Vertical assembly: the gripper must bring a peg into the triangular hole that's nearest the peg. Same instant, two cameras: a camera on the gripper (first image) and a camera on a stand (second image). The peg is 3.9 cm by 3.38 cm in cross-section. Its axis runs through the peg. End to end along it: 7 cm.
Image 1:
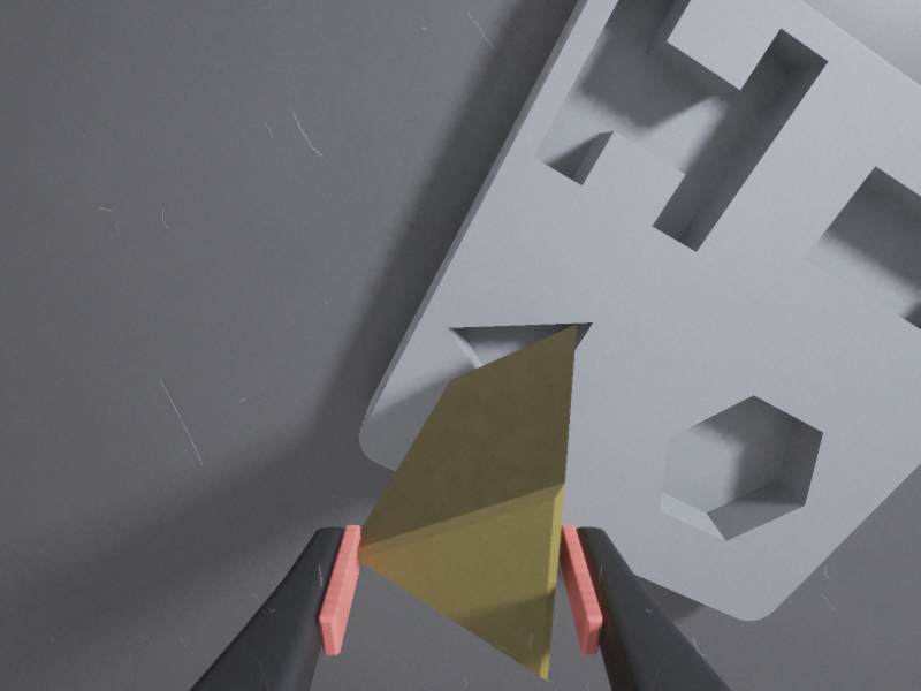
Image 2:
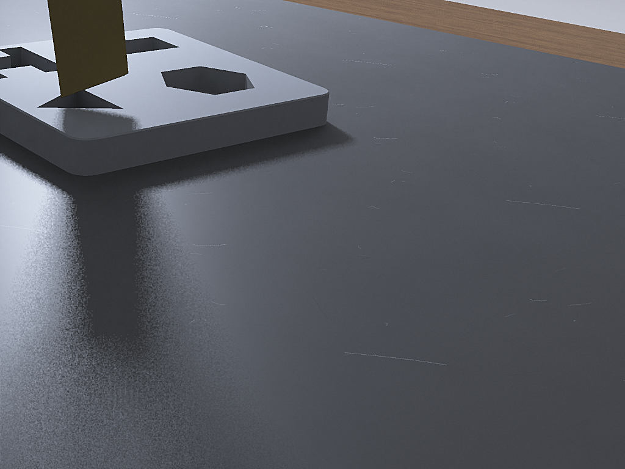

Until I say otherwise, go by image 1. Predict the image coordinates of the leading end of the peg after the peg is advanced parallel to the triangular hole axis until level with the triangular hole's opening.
(524, 369)
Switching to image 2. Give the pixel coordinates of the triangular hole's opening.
(79, 100)
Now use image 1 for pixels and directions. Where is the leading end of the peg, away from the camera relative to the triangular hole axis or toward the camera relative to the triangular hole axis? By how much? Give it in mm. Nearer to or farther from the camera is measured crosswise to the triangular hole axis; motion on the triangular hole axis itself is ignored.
away, 2.1 mm
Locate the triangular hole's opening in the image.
(520, 364)
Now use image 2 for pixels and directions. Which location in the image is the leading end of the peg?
(83, 78)
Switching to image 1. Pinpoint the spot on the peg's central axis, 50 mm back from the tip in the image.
(501, 499)
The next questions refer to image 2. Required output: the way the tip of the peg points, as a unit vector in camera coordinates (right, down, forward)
[-0.02, 0.79, 0.61]
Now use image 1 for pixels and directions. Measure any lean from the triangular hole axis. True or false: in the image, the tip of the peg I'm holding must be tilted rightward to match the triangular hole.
False
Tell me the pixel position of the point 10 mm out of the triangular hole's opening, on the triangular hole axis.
(524, 377)
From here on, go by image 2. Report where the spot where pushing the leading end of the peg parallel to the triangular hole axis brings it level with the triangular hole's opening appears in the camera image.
(83, 100)
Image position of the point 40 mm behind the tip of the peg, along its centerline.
(74, 5)
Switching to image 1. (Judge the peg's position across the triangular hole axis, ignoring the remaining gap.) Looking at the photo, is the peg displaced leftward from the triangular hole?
No
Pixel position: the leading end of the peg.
(529, 385)
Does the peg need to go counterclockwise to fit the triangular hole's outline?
No
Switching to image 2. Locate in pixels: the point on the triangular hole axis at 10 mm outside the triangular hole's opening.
(79, 81)
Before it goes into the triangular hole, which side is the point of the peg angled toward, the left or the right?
It's angled toward the right.
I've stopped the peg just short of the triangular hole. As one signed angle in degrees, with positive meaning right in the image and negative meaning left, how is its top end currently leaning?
-6°
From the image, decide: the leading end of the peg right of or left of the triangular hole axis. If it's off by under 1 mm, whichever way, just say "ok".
right
